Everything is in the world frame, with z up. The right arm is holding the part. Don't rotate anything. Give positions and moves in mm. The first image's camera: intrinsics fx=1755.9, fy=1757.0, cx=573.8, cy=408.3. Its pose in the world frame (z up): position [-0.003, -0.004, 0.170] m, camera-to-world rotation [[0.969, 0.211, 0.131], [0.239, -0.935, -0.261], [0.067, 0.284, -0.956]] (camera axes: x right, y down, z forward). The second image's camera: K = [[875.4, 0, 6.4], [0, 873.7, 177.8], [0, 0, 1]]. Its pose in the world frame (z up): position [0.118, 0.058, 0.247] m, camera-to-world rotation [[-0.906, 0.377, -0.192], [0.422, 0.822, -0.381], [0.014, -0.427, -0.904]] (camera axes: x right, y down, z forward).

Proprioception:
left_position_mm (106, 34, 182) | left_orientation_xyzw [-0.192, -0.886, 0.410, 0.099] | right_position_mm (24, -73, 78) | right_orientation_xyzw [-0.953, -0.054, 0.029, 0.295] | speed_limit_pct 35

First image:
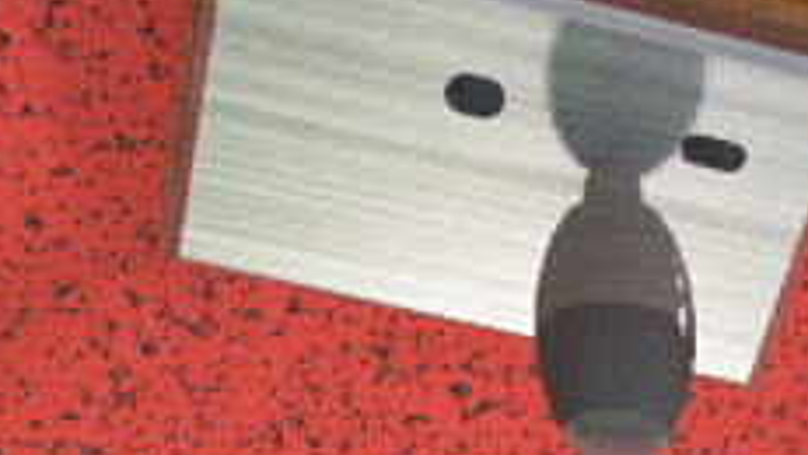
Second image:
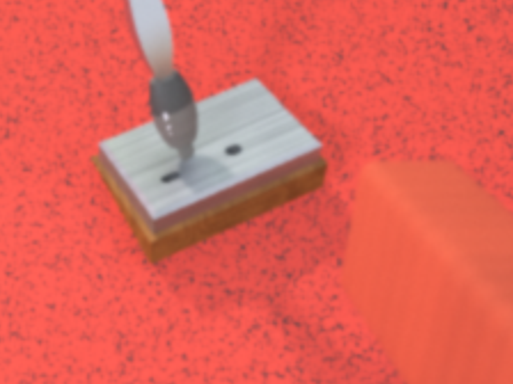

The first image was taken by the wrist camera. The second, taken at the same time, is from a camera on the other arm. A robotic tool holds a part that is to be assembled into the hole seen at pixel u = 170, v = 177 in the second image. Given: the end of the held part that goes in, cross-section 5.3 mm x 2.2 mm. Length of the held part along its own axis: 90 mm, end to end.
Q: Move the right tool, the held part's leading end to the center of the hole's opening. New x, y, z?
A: (32, -69, 79)
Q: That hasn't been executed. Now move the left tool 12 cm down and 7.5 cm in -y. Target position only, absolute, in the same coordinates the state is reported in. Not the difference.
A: (106, -41, 62)
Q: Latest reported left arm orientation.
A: [-0.192, -0.886, 0.410, 0.099]
